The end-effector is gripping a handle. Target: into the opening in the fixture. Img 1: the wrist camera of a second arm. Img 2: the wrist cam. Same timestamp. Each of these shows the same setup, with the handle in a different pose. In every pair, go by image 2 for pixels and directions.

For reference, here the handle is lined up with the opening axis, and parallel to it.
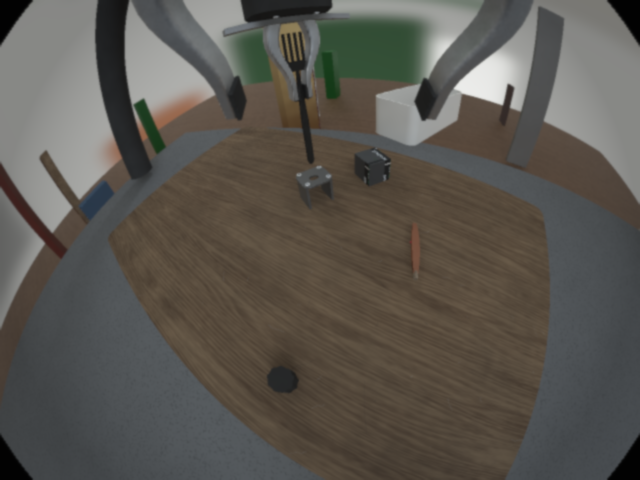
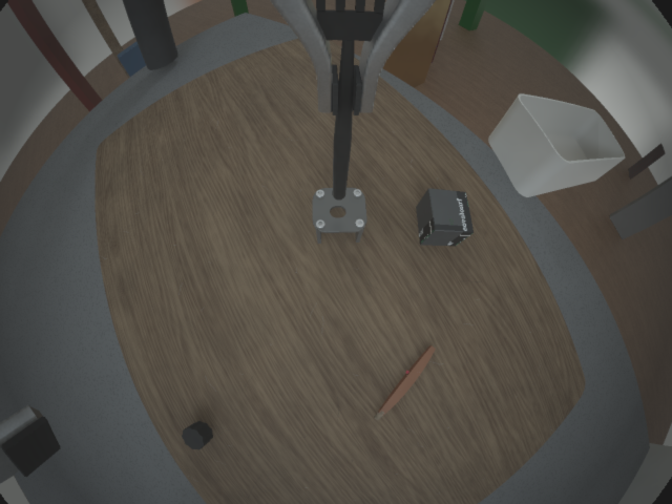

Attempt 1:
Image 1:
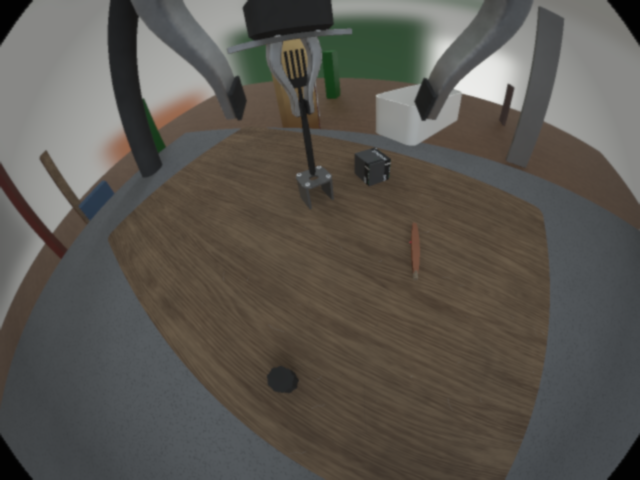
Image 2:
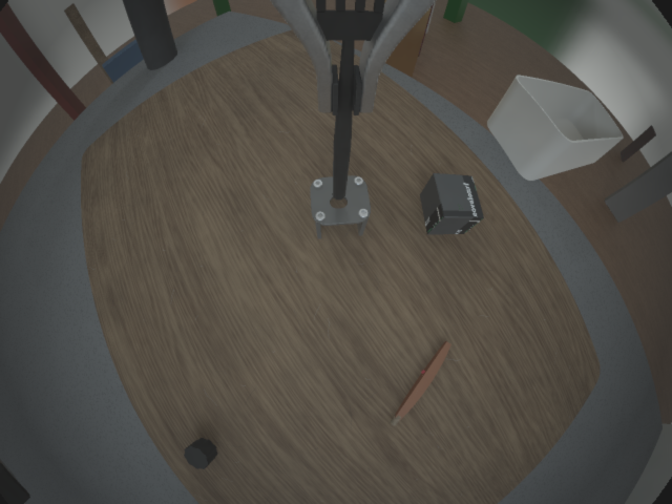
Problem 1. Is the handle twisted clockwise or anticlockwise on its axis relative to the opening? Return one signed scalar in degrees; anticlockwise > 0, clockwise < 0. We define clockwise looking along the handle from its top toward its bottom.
0
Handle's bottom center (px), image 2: (338, 197)
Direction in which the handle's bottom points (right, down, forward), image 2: [0.00, 0.28, 0.96]
